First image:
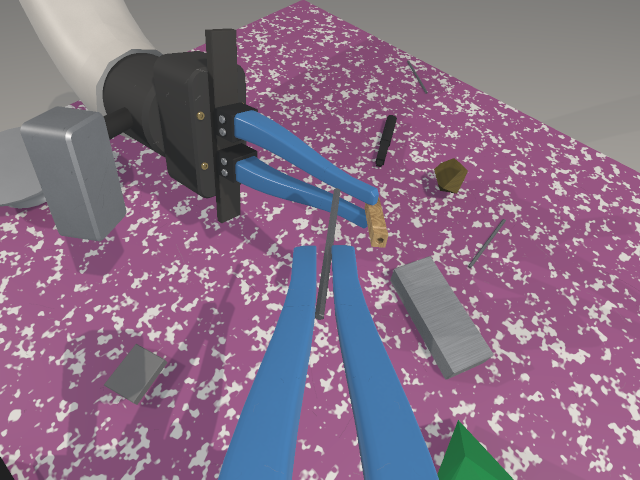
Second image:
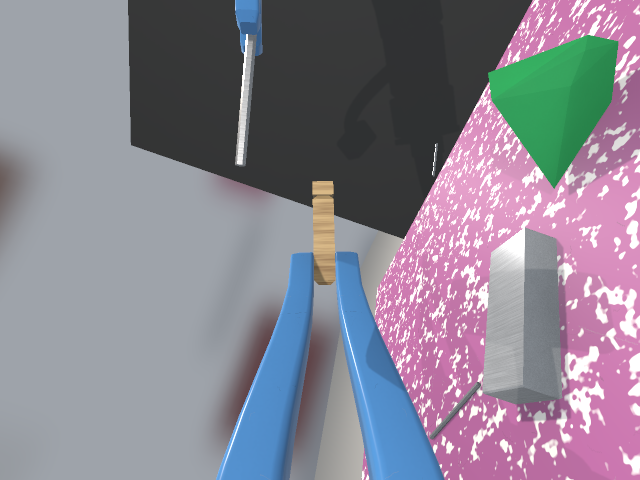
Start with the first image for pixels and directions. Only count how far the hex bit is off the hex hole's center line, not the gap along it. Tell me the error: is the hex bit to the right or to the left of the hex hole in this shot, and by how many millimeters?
To the left, 15.4 millimeters
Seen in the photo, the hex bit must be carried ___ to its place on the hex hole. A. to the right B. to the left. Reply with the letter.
A
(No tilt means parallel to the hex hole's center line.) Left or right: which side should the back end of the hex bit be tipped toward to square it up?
Right
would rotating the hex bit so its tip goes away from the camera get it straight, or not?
yes
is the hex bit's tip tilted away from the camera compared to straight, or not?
no
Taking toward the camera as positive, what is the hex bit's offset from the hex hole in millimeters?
30.2 mm
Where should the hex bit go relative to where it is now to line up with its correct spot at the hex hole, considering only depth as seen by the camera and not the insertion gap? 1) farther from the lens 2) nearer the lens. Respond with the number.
1
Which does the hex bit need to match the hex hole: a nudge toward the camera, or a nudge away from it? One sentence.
It needs a nudge away from the camera.
